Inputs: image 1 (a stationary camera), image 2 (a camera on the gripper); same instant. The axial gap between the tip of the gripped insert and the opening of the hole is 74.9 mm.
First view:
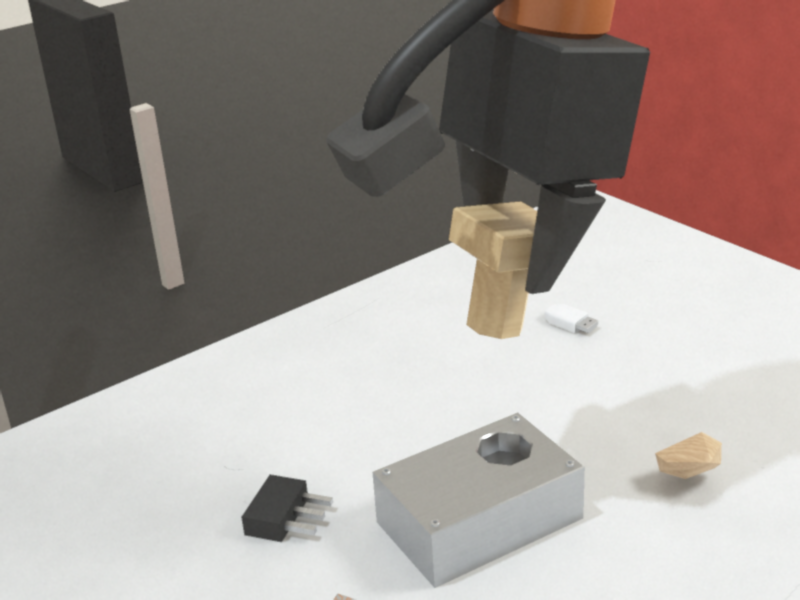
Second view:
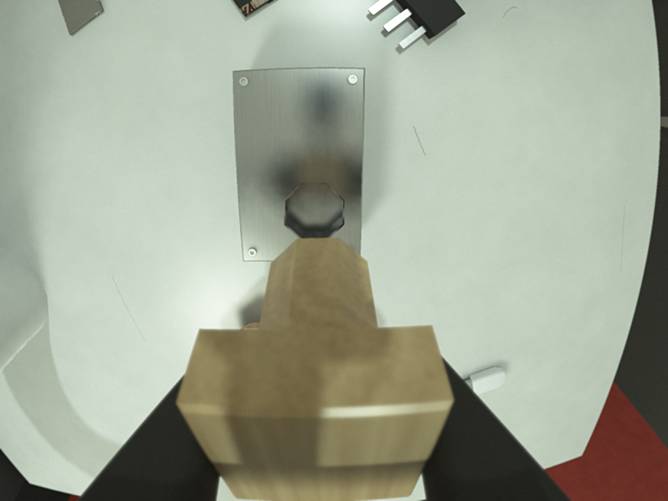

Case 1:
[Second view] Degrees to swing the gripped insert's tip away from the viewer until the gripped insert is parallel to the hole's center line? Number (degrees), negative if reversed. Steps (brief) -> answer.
Tip at [319, 278]
50 mm back along its center line: [318, 434]
If it were straight, that would be at [317, 402]
The difference has a component of 35.9 px away from the viewer
At about 3.52 px/mm, that's 35.9 / 3.52 = 10.2 mm
Its rear end leans asin(10.2 / 50) = 12° that way, so its tip points toward the viewer
Final answer: 12
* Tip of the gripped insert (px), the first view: [494, 326]
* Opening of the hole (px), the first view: [504, 447]
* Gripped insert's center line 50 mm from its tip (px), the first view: [510, 233]
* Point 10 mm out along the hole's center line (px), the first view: [504, 432]
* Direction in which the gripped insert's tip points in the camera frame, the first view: [-0.12, 0.91, 0.40]
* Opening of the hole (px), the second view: [313, 212]
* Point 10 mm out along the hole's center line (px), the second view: [313, 219]
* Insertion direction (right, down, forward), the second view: [-0.03, -0.38, 0.93]
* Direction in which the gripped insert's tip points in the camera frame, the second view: [-0.02, -0.56, 0.83]
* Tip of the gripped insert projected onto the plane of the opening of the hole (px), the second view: [321, 207]
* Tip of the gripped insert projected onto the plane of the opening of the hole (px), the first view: [496, 446]
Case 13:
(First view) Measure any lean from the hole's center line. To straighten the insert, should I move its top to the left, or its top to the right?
Top to the left
